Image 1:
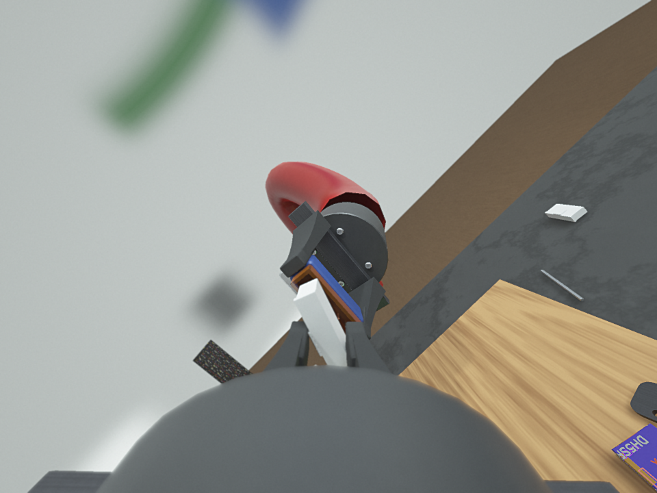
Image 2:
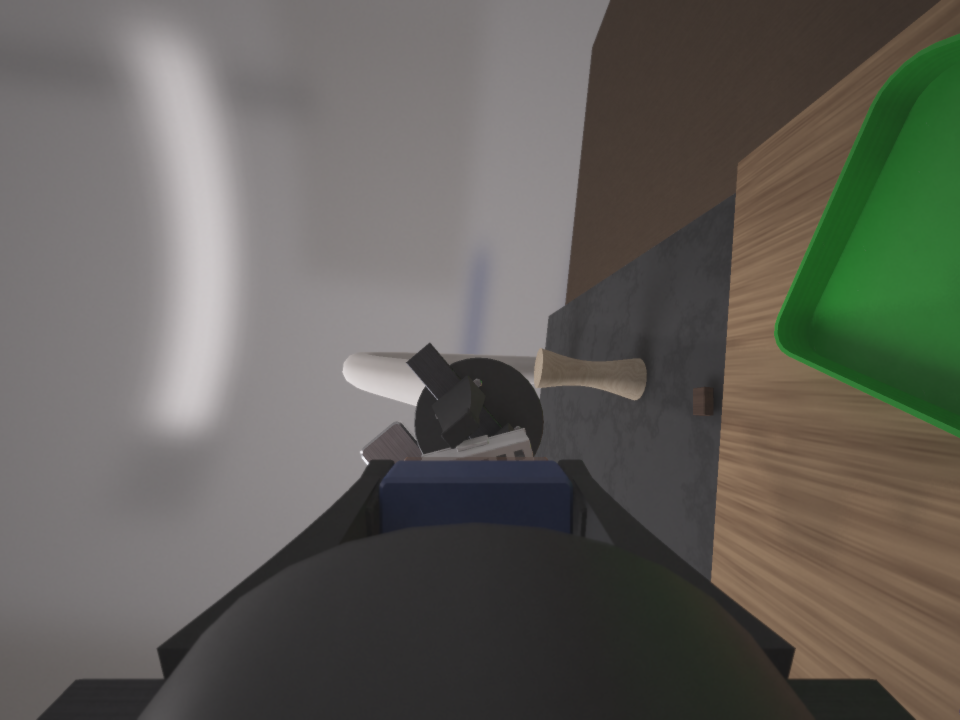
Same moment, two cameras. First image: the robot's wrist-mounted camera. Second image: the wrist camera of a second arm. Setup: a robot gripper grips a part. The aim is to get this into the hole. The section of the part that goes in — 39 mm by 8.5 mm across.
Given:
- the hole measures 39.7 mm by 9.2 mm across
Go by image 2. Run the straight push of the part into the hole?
No. Turn the part 15° counterclockwise, as seen from its rear end. Then guide it straight in.
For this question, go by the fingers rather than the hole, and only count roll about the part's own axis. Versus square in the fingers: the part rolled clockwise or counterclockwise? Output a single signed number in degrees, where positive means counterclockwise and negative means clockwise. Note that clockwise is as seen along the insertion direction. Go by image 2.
26
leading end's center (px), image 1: [327, 318]
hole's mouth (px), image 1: [327, 307]
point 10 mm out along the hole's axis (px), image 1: [327, 317]
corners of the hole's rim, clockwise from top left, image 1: [294, 284], [308, 273], [358, 329], [345, 340]
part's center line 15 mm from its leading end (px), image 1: [326, 336]
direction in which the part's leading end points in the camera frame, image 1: [0.01, -0.19, 0.98]
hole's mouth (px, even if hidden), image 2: [476, 477]
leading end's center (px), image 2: [476, 466]
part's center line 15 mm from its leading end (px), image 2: [476, 454]
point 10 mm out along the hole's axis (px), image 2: [476, 467]
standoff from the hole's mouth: 10.9 mm
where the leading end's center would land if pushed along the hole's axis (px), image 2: [476, 477]
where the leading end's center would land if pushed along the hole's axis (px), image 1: [327, 307]
